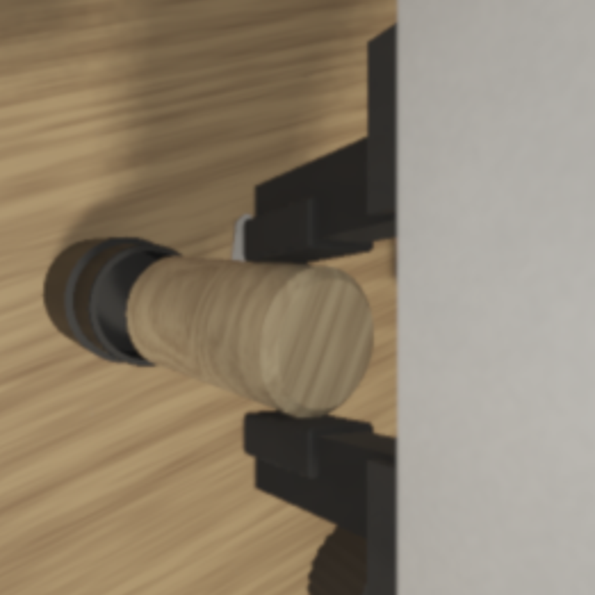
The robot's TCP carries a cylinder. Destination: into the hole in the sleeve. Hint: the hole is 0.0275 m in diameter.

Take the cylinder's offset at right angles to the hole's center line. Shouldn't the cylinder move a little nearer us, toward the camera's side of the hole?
Yes
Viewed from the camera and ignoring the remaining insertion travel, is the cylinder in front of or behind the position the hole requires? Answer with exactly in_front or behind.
behind
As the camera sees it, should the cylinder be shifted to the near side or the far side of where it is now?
the near side
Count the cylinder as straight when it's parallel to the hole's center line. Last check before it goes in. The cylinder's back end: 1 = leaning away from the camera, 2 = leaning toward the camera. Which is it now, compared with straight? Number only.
1
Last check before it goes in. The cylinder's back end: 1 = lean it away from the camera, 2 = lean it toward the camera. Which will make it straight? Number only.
2
